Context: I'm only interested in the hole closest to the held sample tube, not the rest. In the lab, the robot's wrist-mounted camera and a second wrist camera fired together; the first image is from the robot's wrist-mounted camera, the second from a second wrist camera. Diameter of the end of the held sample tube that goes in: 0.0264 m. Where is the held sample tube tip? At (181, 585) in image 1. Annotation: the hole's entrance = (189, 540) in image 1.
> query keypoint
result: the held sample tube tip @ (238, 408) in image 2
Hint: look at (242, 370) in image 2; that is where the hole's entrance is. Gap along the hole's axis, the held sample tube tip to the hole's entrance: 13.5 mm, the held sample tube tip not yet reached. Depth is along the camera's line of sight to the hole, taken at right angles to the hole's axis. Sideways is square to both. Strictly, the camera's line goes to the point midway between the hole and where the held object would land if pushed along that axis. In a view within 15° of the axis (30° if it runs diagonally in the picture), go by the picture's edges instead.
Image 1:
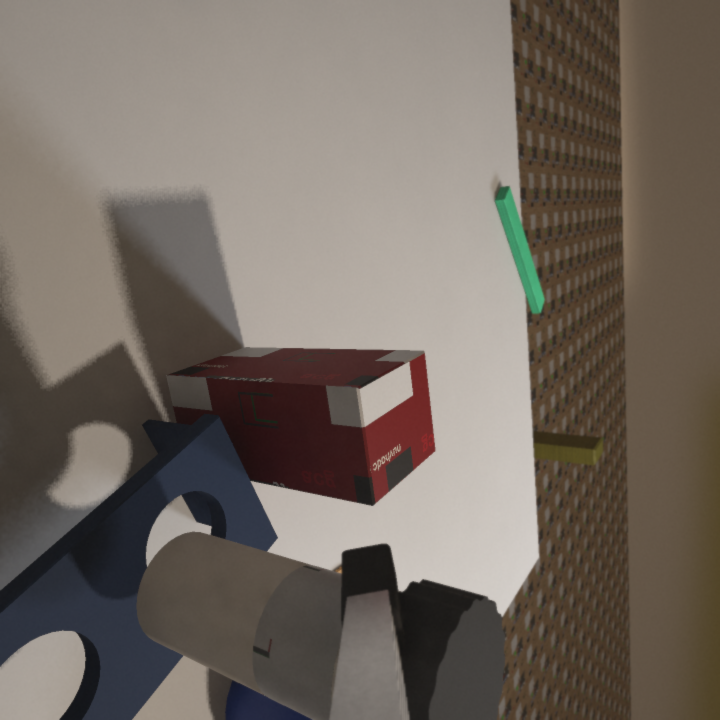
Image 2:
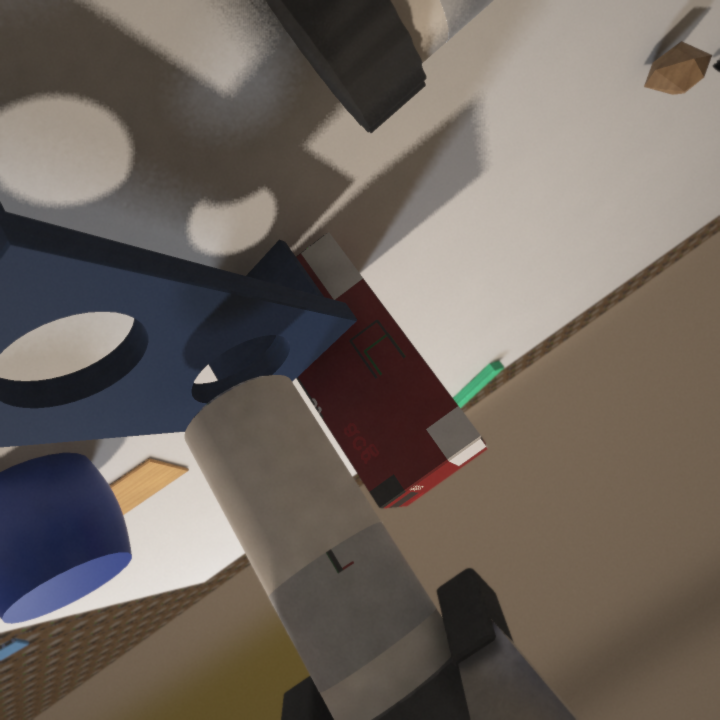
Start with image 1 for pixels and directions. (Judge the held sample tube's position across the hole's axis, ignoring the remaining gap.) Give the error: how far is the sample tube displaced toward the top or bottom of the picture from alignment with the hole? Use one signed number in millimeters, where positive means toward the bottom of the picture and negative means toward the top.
+10.8 mm
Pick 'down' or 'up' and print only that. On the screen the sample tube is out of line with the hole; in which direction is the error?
down
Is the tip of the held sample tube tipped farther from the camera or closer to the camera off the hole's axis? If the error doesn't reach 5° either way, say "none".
none
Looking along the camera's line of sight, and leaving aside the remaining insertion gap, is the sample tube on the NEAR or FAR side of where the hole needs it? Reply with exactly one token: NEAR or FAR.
NEAR
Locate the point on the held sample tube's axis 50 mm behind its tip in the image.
(343, 648)
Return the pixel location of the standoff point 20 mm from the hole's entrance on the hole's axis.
(239, 556)
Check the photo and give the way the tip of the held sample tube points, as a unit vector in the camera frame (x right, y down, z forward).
[-0.82, -0.03, 0.57]
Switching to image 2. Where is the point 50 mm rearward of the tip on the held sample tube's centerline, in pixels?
(359, 614)
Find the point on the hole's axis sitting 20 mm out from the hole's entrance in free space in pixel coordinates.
(281, 434)
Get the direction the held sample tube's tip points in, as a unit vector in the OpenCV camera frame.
[-0.54, -0.77, 0.33]
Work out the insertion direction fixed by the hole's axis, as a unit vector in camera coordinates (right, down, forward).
[-0.54, -0.77, 0.33]
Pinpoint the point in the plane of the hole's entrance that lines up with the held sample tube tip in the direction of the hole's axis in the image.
(211, 361)
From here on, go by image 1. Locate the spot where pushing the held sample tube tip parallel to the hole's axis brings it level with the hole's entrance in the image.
(148, 572)
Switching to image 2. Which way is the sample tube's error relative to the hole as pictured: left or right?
Left
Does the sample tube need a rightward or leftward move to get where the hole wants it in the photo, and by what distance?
Rightward, 5.3 mm
